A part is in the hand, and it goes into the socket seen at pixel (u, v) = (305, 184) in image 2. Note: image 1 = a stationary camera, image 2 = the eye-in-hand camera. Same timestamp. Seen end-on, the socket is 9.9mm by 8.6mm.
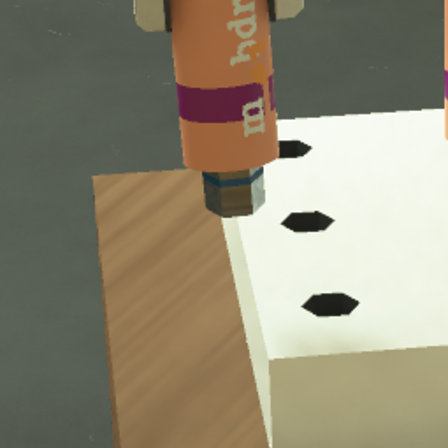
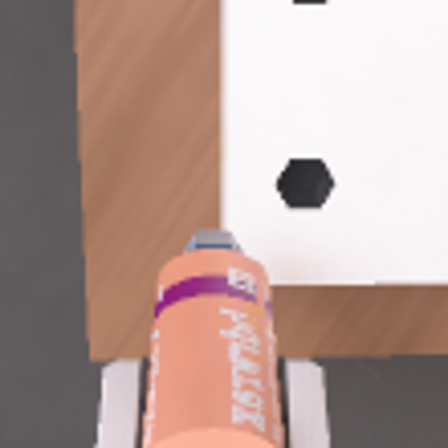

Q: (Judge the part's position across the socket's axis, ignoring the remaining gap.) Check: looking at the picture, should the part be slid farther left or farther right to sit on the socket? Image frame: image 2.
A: Farther right
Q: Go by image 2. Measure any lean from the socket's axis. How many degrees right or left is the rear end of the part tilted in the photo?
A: 2° left.
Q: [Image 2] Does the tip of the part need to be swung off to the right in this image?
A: No.
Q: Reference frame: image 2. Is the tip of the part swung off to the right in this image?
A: Yes.
